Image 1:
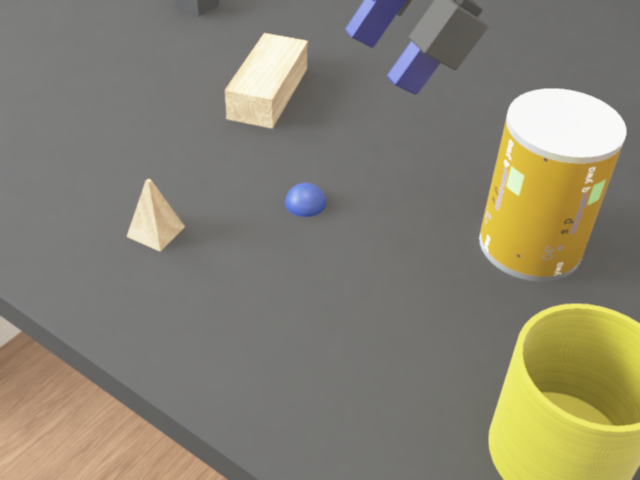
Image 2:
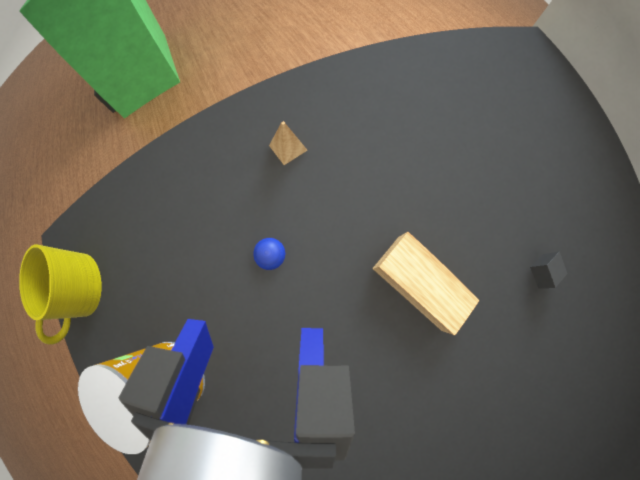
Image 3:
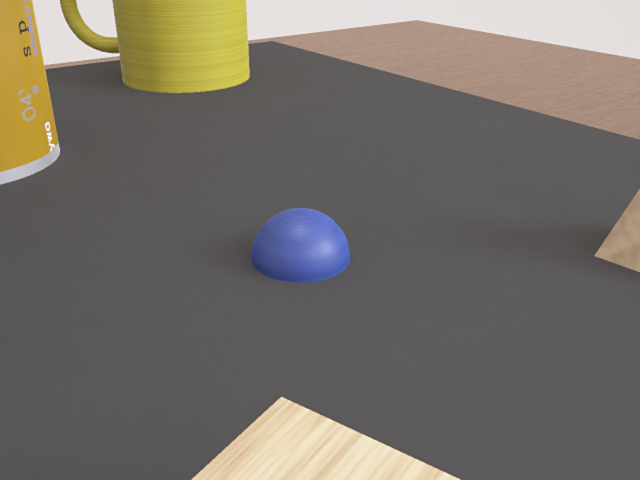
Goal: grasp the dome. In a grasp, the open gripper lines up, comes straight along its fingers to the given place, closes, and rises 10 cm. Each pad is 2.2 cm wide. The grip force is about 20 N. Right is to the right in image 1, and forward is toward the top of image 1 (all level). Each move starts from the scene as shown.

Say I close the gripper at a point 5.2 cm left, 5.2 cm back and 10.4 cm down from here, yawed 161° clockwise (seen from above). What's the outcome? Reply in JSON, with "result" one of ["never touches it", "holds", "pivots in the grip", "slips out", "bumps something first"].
{"result": "bumps something first"}

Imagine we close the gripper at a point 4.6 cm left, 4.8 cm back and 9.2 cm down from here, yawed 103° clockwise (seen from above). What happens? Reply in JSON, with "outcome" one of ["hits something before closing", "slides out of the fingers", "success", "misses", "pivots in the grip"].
{"outcome": "misses"}

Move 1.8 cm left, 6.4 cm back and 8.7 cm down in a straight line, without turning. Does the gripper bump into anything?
No.
